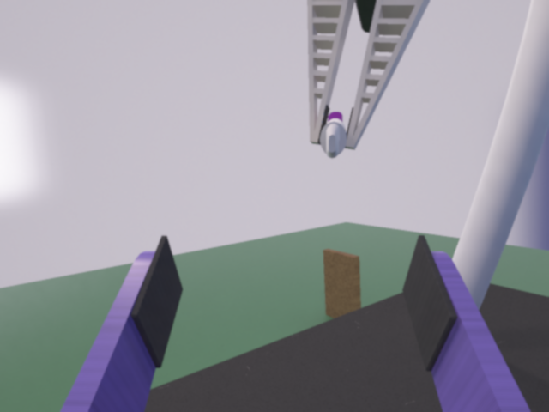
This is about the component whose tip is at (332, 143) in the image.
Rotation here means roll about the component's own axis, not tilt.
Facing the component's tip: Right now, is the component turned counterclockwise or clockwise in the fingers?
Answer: counterclockwise

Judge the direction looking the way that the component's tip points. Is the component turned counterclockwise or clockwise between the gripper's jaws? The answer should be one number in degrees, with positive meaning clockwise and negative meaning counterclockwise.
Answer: 7.1

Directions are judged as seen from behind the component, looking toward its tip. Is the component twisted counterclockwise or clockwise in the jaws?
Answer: clockwise
